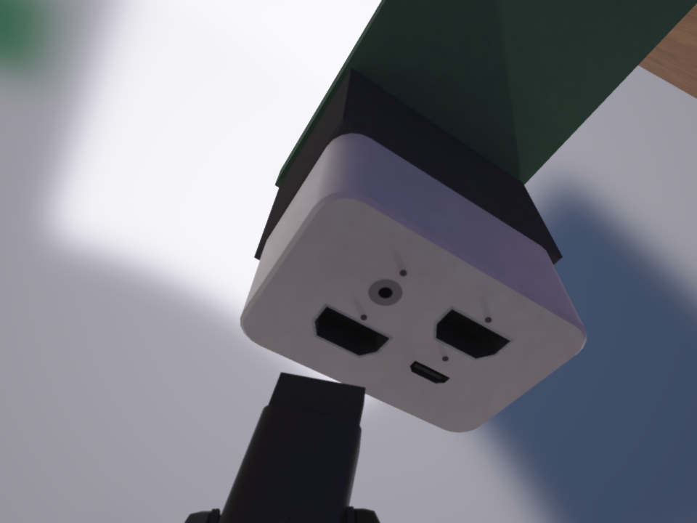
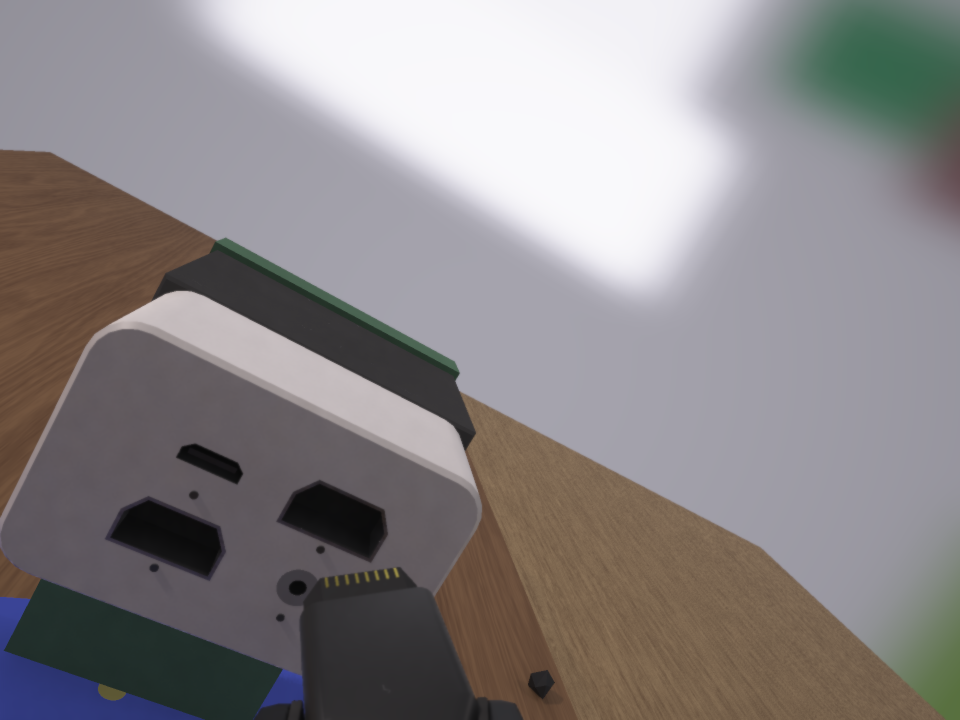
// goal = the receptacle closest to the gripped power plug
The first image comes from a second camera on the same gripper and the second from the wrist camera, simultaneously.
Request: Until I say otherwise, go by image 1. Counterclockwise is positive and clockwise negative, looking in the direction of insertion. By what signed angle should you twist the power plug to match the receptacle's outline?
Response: -30°
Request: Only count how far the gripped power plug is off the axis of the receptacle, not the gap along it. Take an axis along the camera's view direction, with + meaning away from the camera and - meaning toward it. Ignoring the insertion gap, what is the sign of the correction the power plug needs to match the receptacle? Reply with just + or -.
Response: +
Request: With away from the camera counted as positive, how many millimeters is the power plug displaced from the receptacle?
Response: -3 mm
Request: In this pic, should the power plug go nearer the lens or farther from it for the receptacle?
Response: Farther
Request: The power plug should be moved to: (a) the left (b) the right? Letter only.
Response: b
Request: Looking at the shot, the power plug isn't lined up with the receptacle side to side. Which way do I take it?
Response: Right
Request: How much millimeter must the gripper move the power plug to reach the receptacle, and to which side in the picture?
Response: 6 mm to the right
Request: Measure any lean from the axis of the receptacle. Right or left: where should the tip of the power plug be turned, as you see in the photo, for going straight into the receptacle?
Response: left
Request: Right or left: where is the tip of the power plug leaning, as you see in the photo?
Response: right
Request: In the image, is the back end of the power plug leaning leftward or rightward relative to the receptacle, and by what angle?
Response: Leftward, 8°
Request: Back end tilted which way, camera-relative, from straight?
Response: Away from the camera.
